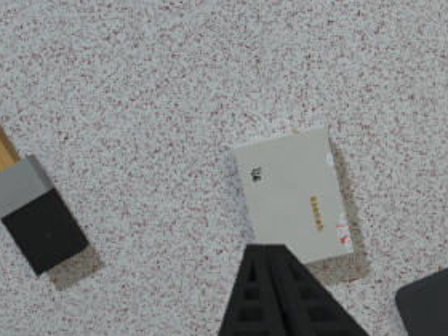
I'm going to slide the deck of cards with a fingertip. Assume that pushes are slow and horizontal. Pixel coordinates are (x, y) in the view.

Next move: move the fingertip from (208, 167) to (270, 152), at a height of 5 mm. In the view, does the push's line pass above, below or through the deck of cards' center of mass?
Above it

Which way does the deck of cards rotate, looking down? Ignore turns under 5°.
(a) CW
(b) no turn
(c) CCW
a
